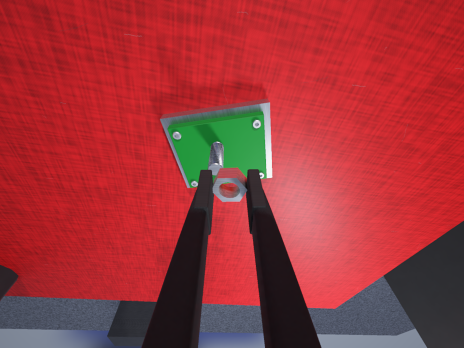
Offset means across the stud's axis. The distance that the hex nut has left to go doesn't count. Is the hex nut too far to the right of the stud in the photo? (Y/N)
Y
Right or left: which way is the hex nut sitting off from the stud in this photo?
right
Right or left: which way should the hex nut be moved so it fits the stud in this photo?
left
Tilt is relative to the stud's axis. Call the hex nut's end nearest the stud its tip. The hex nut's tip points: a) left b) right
b
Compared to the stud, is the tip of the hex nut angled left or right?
Right.
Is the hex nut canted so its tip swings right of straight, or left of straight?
Right
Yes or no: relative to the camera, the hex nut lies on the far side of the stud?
No
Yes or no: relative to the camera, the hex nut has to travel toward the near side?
No
